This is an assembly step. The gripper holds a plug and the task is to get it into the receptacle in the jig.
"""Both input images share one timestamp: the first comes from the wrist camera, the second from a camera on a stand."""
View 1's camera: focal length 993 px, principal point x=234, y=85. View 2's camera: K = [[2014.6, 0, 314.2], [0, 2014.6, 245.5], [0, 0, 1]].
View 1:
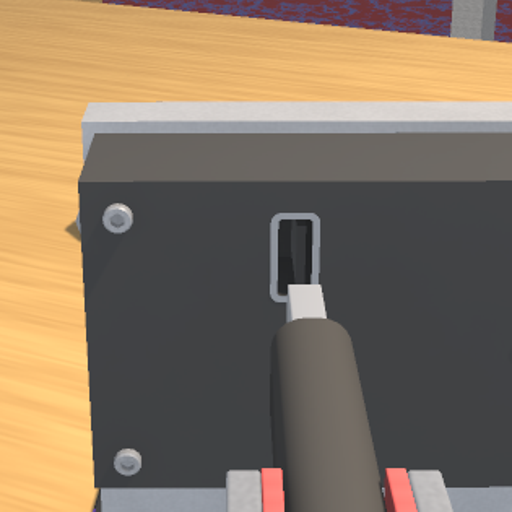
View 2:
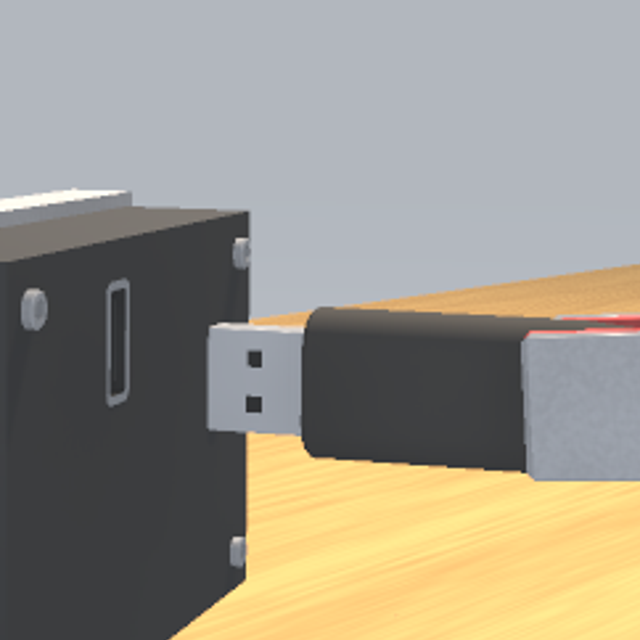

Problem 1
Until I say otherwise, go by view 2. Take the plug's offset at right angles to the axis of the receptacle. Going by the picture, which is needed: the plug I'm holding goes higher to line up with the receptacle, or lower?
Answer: higher
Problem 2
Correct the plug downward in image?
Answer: No
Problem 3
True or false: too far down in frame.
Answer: True
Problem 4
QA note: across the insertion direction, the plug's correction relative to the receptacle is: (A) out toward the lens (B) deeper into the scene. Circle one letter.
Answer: A
